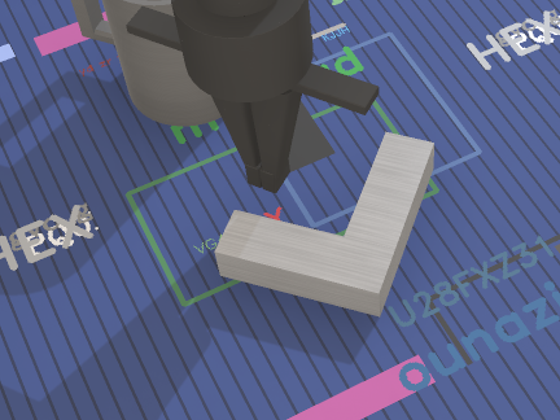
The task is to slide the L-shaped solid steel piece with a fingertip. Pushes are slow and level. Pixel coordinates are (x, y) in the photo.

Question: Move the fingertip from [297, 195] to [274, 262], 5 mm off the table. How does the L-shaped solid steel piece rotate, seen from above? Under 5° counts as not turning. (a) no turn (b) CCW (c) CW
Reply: b
